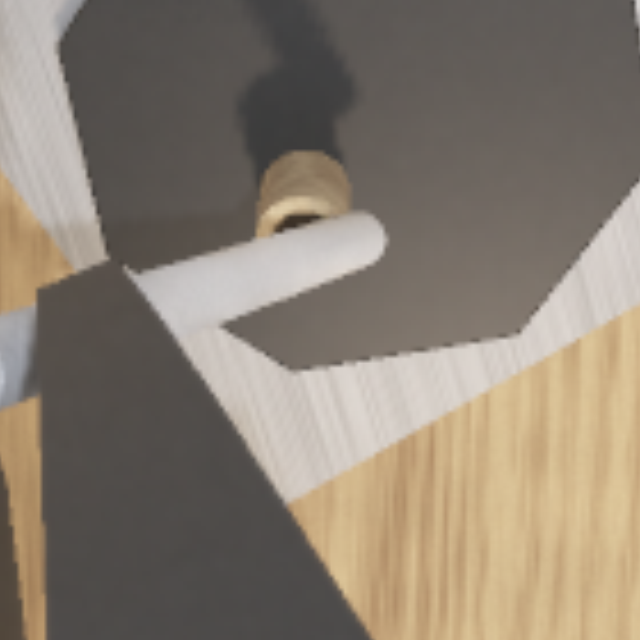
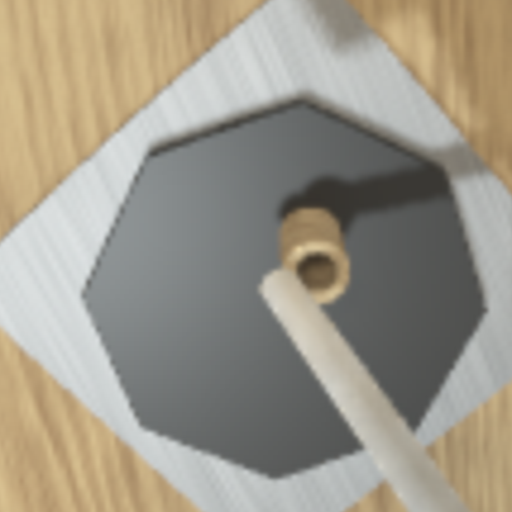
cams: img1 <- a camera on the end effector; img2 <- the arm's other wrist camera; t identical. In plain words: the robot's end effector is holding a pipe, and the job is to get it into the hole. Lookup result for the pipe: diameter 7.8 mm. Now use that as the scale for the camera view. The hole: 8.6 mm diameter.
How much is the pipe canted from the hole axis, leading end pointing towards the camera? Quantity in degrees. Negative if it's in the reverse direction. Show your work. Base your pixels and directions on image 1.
Leading end at (357, 239)
50 mm back along its center line: (244, 278)
If it were straight, that would be at (363, 374)
The difference has a component of 85.7 px towards the camera
At about 8.11 px/mm, that's 85.7 / 8.11 = 10.6 mm
Its tail end leans asin(10.6 / 50) = 12° that way, so its leading end points away from the camera
Final answer: -12

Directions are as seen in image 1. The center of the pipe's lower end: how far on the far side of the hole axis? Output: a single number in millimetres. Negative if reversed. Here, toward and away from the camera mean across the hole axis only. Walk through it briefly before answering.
Image 1: leading end at (357, 239), hole at (303, 241)
Image 2: leading end at (279, 285), hole at (316, 273)
Let g be the gap along the axis, d the offset away from image 1's camera, and s the offset to the right in image 1
s ≈ 7.5 mm
In image 1 it looks -0.7 mm out along the axis: 0.31 g + 0.95 d - 0.04 s = -0.7
In image 2 it looks 1.0 mm out along the axis: 0.34 g - 0.94 d - 0.05 s = 1.0
Solving: g = 1.5 mm, d = -0.9 mm
Final answer: -0.9

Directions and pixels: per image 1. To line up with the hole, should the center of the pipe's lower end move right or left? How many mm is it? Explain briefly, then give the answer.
Leading end at (357, 239), hole at (303, 241)
Gap along the axis ≈ 1.5 mm
Pushed straight in, it lands at (357, 235)
Its miss has a component of 54.5 px right
Scale that way ≈ 7.27 px/mm
Offset = 54.5 / 7.27 = 7.5 mm
Final answer: Left, 7.5 mm

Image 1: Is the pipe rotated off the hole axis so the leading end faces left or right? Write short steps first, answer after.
Leading end at (357, 239)
50 mm back along its center line: (244, 278)
If it were straight, that would be at (363, 374)
The difference has a component of 119.3 px left
At about 8.81 px/mm, that's 119.3 / 8.81 = 13.5 mm
Its tail end leans asin(13.5 / 50) = 16° that way, so its leading end points right
Final answer: Right
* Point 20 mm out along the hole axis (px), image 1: (301, 289)
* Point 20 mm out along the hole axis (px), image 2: (323, 309)
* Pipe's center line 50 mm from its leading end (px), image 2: (379, 427)
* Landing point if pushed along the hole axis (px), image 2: (279, 283)

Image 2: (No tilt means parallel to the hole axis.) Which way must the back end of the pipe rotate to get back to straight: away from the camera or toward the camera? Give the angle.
Toward the camera, 13°

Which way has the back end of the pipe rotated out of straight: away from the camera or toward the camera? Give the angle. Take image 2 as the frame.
Away from the camera, 13°
